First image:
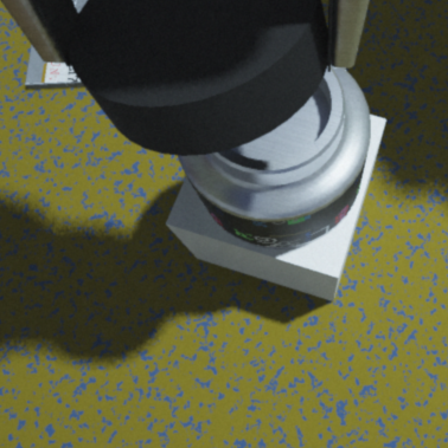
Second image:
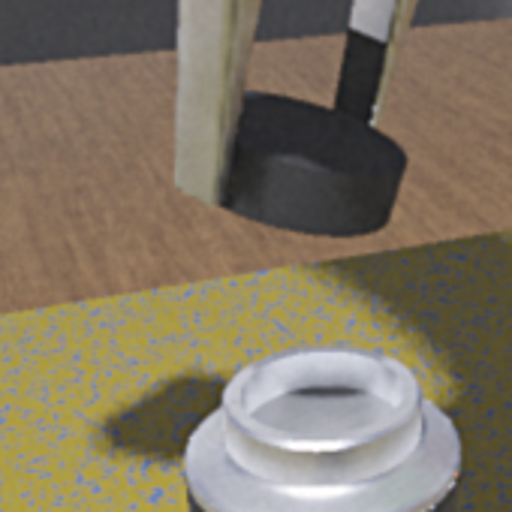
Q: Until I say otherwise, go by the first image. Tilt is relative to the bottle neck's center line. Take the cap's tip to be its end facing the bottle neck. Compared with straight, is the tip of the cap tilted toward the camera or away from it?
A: The tip is tilted 15.2° toward the camera.
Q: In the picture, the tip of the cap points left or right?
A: right
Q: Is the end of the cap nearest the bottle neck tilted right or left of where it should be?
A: right
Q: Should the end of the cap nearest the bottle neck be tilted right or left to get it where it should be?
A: left
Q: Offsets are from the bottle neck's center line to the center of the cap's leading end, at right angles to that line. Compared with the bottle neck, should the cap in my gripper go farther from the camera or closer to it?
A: It should go farther from the camera.
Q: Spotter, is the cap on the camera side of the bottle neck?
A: Yes
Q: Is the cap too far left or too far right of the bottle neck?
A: left
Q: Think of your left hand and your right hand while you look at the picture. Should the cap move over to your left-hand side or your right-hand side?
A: It should move over to the right-hand side.
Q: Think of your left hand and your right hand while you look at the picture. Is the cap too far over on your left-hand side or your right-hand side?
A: It's too far over on the left-hand side.
